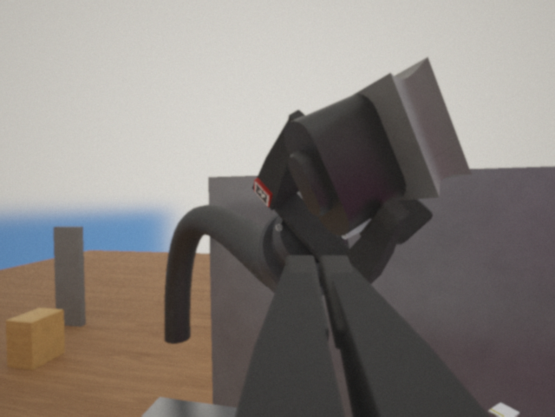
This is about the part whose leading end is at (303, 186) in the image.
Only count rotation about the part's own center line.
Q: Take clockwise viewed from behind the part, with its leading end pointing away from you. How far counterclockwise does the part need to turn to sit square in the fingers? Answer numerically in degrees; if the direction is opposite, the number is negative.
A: -30.6
